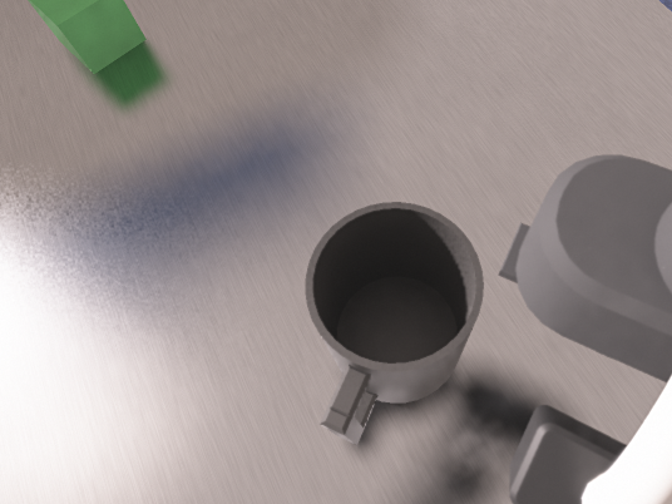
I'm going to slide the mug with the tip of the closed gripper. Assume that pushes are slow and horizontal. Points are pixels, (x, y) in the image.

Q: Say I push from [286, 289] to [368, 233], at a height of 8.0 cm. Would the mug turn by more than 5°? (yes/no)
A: yes
